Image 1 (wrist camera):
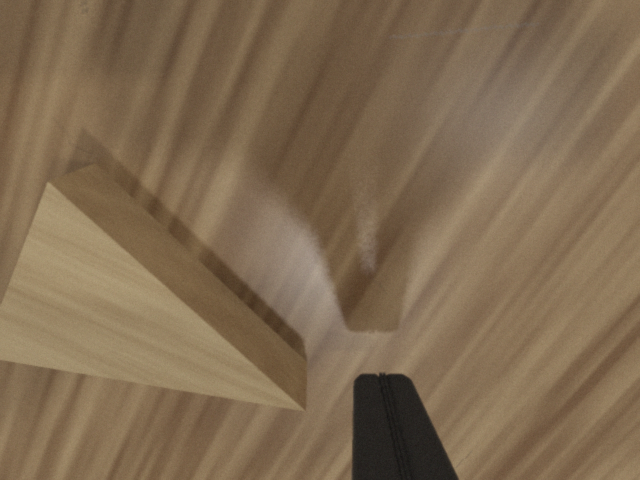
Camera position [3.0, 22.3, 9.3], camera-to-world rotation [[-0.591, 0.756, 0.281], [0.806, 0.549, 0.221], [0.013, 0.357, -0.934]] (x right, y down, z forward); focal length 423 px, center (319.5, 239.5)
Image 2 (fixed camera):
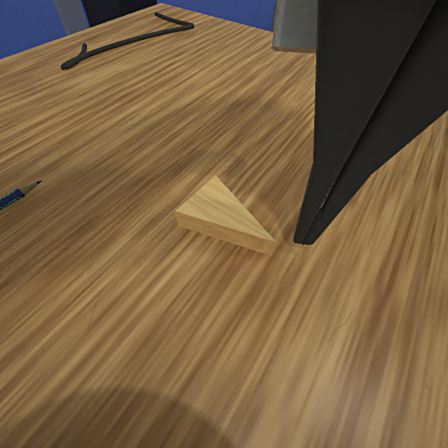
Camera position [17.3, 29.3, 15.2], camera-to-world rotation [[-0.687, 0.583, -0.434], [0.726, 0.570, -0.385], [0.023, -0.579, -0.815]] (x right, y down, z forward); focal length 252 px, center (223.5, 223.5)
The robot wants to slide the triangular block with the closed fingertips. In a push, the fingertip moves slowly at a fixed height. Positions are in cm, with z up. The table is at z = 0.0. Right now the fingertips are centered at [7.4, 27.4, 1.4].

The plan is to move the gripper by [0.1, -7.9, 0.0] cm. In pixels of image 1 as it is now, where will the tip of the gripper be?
[58, 186]

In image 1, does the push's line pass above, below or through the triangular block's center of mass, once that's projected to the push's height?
Above it

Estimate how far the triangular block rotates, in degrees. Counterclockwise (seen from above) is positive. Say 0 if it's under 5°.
9
